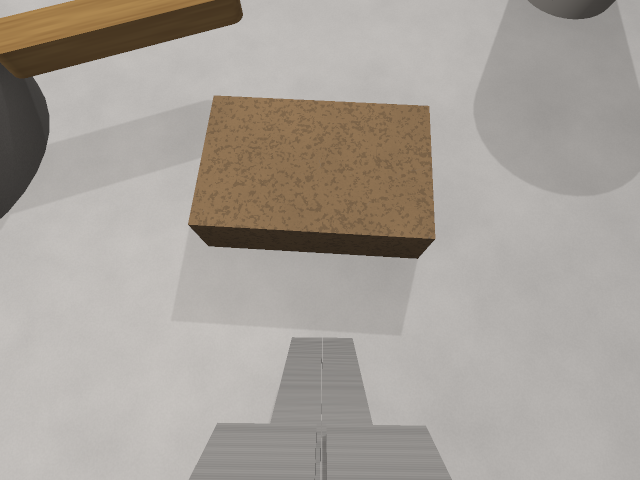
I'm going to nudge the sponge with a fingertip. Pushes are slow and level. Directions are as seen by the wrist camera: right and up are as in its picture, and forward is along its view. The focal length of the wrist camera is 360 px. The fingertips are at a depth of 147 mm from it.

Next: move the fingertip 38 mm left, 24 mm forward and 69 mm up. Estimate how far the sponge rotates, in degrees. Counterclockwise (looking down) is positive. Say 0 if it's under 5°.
-27

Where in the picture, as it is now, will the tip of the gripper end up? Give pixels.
[242, 202]
